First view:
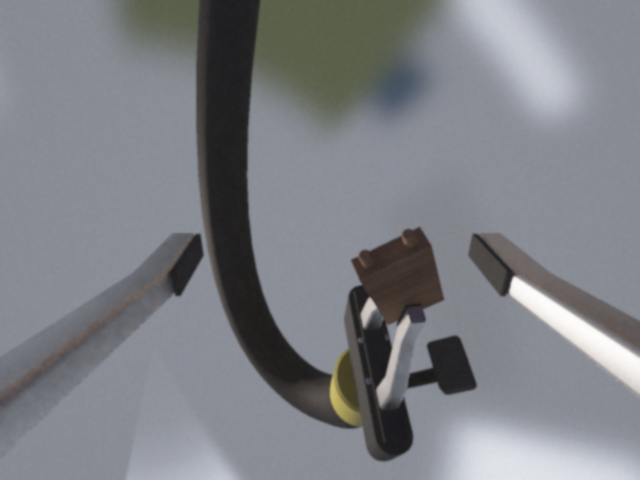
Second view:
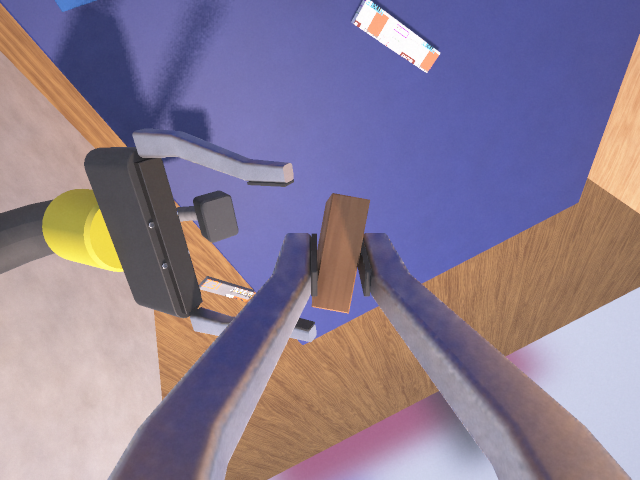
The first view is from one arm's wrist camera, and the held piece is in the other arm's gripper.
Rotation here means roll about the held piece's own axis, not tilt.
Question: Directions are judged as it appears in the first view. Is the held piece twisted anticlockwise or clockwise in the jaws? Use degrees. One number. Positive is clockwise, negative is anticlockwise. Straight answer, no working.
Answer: -10
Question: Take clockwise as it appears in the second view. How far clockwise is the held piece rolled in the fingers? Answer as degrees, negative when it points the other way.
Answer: 10
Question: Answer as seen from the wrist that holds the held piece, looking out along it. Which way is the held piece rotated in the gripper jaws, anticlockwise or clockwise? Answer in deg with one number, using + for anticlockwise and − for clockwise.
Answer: -10
